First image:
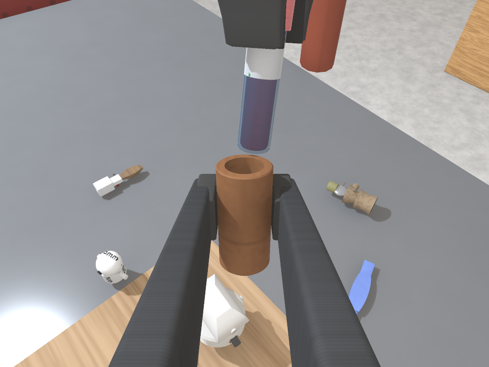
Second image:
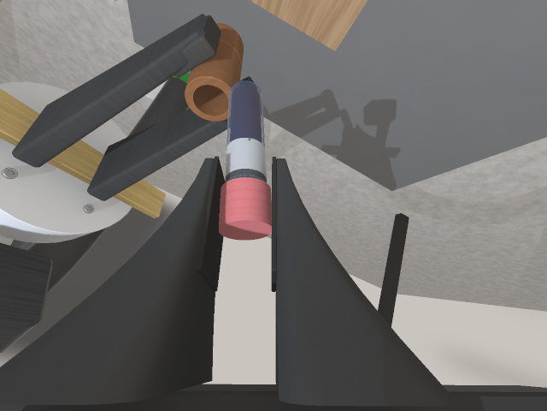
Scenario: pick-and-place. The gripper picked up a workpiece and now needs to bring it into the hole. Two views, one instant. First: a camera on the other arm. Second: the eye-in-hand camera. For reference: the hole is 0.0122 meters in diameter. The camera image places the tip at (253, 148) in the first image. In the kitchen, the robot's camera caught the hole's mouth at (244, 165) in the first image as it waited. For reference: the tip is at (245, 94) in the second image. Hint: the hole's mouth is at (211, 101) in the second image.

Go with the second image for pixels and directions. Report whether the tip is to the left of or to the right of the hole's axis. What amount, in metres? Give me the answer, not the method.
0.011 m right

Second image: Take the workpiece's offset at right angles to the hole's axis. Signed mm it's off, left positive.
-11 mm

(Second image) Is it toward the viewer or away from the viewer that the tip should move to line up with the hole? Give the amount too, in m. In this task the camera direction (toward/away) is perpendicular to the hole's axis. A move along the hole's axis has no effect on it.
0.006 m away

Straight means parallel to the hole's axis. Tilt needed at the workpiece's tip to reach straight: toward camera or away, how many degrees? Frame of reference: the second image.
Away, 4°
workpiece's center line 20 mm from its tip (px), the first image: (260, 88)
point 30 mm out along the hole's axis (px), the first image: (244, 63)
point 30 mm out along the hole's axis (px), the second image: (197, 168)
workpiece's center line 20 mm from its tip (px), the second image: (245, 140)
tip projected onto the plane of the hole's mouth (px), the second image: (245, 92)
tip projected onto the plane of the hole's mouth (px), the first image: (253, 150)
